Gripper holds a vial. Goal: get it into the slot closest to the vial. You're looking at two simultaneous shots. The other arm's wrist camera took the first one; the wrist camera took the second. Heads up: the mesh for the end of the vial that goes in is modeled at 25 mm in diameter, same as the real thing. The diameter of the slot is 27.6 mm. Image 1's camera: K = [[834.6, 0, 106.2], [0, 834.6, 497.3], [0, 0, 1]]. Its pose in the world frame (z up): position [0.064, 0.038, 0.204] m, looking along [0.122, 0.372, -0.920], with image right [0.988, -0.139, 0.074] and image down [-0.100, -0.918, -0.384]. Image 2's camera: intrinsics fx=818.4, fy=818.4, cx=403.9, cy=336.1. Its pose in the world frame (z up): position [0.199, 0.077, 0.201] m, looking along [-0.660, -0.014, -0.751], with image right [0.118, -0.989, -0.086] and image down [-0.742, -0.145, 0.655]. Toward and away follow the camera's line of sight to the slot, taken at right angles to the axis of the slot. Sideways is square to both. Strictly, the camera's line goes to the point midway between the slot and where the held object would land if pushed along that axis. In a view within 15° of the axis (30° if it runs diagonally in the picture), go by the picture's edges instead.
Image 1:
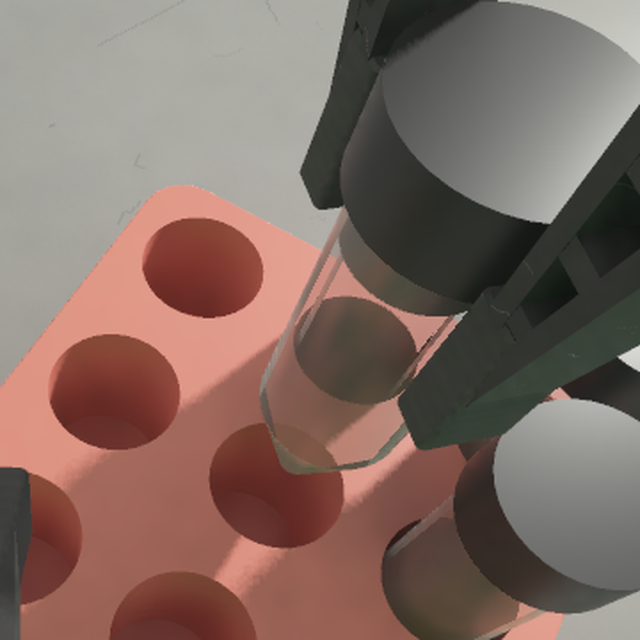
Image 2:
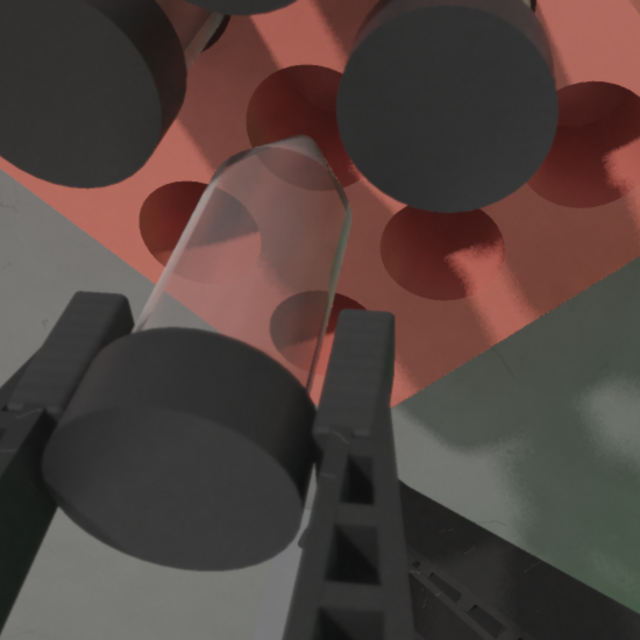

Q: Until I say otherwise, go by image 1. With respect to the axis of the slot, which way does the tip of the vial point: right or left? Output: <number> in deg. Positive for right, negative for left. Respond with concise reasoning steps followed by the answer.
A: Tip at (295, 459)
50 mm back along its center line: (399, 302)
If it were straight, that would be at (399, 302)
The difference has a component of 0.0 px left
At about 7.17 px/mm, that's 0.0 / 7.17 = 0.0 mm
Its rear end leans asin(0.0 / 50) = 0° that way
=> 0
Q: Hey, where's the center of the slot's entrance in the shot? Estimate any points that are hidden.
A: (276, 483)
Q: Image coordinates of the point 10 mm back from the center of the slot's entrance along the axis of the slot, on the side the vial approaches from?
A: (290, 462)
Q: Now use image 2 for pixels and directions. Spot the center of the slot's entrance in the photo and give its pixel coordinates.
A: (314, 131)
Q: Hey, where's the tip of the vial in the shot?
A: (302, 149)
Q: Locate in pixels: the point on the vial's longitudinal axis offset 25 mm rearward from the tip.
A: (275, 221)
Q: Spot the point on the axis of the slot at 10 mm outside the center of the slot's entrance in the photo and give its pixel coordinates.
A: (305, 155)
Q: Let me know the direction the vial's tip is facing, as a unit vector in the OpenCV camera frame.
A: [0.09, -0.65, 0.75]
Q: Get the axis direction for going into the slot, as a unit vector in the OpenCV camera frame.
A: [0.09, -0.65, 0.75]
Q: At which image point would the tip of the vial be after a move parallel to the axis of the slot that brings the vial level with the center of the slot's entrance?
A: (311, 125)
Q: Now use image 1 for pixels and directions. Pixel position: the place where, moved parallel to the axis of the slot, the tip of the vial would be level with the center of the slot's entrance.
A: (281, 480)
